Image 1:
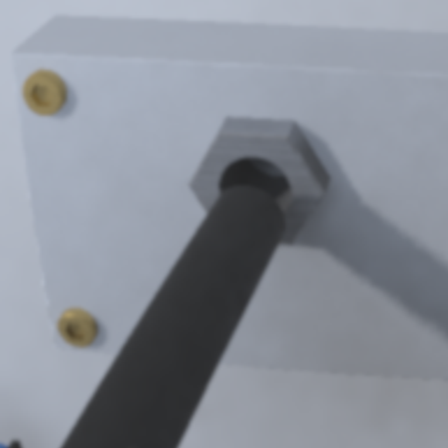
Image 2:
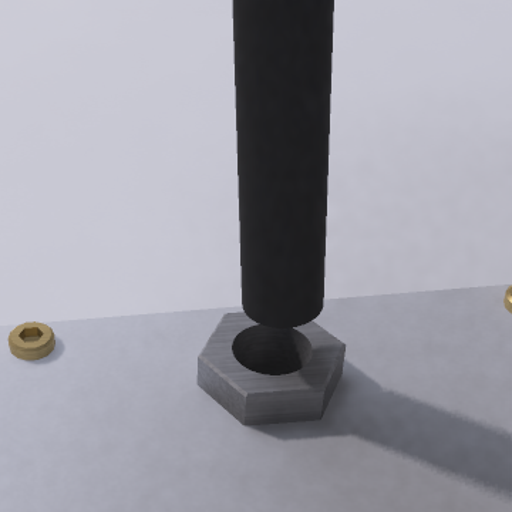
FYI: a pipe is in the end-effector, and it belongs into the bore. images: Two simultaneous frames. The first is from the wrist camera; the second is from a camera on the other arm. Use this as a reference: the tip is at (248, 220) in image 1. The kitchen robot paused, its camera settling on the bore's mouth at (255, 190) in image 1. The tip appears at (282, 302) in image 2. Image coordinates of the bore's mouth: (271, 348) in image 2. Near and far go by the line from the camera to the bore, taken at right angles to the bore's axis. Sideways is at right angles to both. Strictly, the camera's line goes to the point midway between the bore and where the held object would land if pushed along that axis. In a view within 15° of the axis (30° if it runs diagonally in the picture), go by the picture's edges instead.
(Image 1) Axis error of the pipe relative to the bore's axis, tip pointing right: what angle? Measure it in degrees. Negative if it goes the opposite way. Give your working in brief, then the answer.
Tip at (248, 220)
30 mm back along its center line: (175, 348)
If it were straight, that would be at (192, 349)
The difference has a component of 16.1 px left
At about 9.03 px/mm, that's 16.1 / 9.03 = 1.8 mm
Its back end leans asin(1.8 / 30) = 3° that way, so its tip points right
Answer: 3

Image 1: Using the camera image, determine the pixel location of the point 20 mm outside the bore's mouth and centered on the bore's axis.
(221, 264)

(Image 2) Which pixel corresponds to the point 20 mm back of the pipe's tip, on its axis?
(282, 169)

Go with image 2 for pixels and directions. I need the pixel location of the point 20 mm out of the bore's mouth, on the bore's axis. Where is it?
(281, 224)

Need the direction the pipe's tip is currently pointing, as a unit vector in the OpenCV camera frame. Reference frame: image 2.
[0.15, 0.75, 0.64]

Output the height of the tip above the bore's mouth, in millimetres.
8.0

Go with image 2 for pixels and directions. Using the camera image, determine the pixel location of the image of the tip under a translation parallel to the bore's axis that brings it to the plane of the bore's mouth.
(278, 349)

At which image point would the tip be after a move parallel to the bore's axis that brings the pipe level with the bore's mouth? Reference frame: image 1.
(260, 192)
